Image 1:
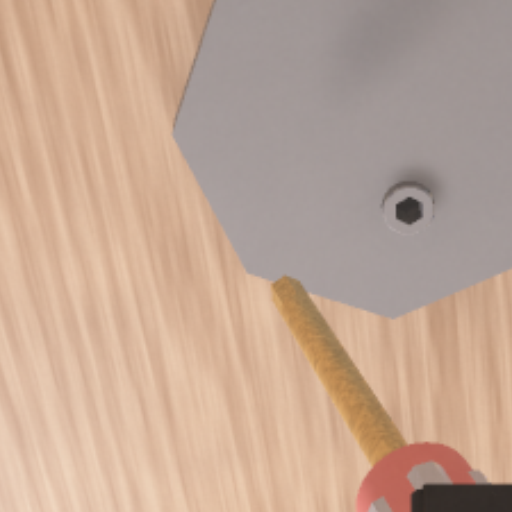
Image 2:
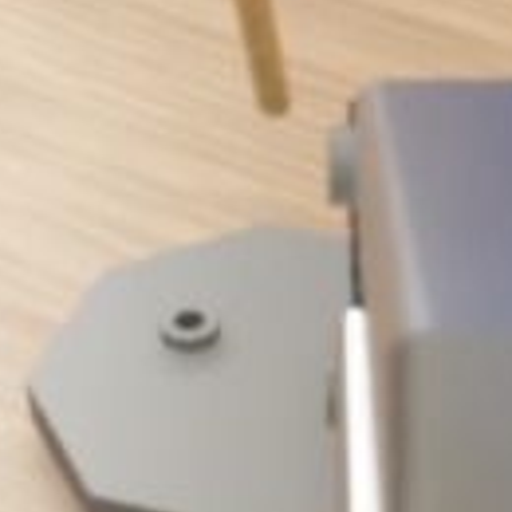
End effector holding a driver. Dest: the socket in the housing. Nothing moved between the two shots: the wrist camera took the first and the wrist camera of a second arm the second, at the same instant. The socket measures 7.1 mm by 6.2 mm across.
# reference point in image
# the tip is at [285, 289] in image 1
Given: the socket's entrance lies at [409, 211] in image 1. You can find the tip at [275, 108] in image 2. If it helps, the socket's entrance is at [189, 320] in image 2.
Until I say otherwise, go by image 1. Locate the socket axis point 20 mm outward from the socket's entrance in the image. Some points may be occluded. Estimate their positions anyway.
[420, 245]
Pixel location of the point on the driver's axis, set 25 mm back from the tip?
[317, 341]
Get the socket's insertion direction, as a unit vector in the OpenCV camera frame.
[-0.10, -0.51, 0.86]
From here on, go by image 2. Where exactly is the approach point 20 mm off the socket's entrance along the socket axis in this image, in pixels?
[182, 237]
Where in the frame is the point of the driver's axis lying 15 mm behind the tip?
[262, 49]
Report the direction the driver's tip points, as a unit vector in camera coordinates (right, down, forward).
[0.15, 0.65, 0.75]
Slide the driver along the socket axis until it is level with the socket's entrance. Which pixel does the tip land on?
[281, 249]
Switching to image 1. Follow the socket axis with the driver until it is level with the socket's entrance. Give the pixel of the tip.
[280, 225]
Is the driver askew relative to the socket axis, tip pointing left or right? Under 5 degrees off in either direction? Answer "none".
Left
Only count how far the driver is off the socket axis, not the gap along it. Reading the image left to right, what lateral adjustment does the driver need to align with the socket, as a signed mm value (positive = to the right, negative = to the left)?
+29.5 mm
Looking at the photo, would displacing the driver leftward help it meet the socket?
No
